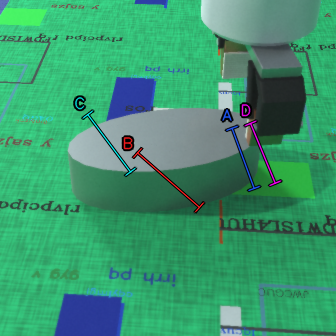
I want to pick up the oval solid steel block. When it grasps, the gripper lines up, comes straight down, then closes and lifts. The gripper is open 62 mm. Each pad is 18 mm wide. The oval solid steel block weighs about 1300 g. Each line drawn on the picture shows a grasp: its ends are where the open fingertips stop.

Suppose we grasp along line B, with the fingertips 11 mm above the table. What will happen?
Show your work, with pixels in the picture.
Open fingertips: [137, 152] and [199, 207]
Way in: a finger hits the oval solid steel block at [148, 122].
Answer: A finger hits the oval solid steel block on the way in.
